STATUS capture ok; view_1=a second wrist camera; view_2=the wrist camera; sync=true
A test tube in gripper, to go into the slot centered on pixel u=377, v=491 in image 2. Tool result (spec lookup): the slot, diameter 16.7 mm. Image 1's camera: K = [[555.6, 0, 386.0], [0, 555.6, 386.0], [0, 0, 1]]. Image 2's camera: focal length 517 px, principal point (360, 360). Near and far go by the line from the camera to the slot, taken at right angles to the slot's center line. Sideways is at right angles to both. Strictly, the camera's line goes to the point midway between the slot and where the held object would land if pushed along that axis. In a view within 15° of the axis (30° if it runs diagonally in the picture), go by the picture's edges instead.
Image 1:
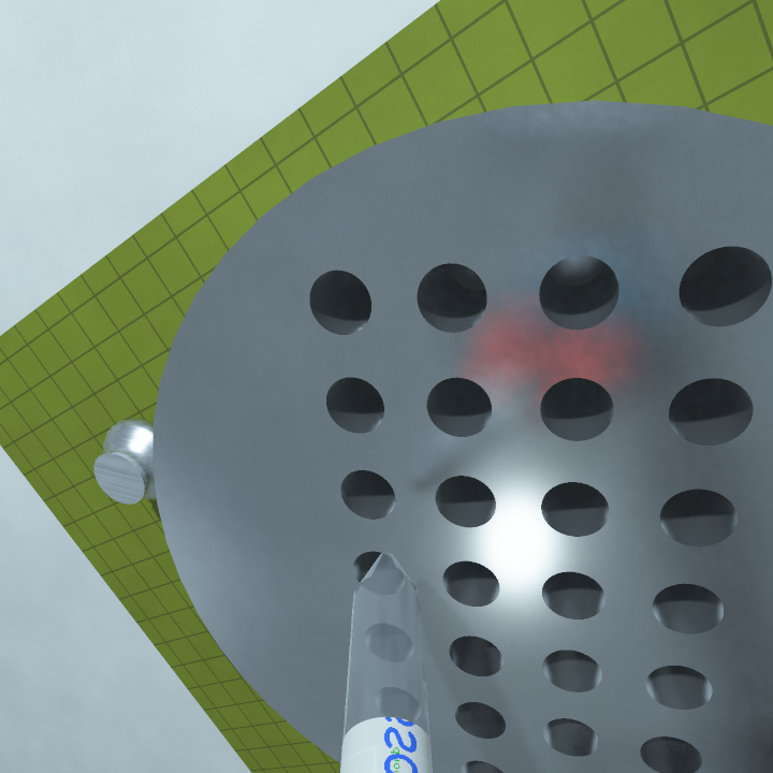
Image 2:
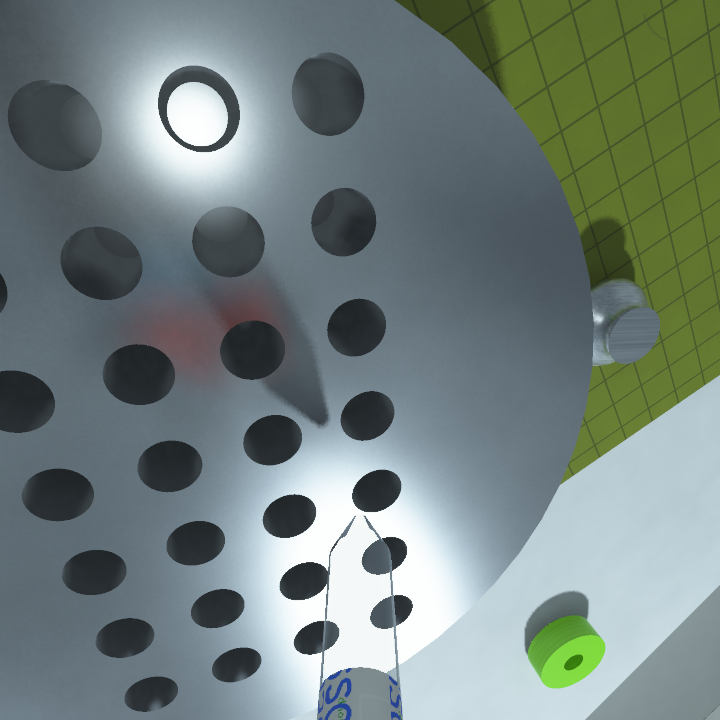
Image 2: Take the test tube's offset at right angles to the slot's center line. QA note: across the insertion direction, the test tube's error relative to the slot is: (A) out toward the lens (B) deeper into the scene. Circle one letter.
A
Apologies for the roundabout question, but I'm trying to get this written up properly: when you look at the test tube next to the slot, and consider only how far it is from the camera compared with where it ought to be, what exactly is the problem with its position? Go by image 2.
It's too close to the camera
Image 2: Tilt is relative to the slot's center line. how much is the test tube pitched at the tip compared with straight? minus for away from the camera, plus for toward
-6°
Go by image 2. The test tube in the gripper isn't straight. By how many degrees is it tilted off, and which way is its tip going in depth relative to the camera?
6°, tip away from the camera
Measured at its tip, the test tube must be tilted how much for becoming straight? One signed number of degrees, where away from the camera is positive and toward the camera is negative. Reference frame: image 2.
-6°
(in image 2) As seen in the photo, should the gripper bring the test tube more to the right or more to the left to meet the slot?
It should bring it more to the right.
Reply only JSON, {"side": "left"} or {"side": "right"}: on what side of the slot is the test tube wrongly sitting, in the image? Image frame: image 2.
{"side": "left"}
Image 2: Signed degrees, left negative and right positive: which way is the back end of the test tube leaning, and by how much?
-15°
